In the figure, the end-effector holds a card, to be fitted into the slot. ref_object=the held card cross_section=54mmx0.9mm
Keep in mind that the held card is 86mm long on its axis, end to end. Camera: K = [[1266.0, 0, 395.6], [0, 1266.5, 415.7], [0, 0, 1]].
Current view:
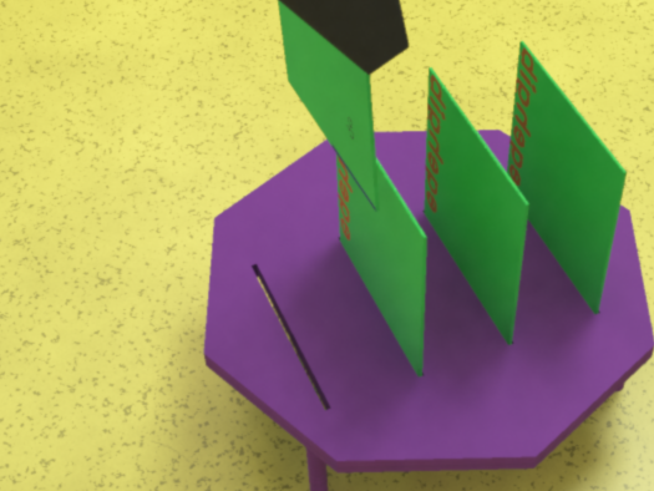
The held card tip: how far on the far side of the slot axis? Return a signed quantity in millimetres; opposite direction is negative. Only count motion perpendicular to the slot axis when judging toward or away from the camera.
4.0
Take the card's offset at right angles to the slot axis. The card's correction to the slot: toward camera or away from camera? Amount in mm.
Toward camera, 4.0 mm.
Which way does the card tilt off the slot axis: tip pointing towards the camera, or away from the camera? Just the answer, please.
towards
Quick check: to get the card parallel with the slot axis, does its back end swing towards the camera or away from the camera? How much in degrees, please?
towards, 5°
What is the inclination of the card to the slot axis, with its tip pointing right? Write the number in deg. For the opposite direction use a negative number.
2
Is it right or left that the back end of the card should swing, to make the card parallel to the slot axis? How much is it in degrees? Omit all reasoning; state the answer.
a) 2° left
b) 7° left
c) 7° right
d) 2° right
d
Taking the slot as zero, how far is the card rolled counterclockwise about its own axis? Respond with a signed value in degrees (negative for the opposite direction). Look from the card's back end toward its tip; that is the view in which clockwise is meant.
0
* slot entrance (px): (289, 333)
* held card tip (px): (331, 142)
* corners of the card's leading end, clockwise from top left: (289, 84), (293, 83), (377, 207), (373, 208)
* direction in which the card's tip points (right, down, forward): [0.04, 0.65, 0.76]
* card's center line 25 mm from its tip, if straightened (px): (326, 54)
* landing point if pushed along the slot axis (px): (339, 318)
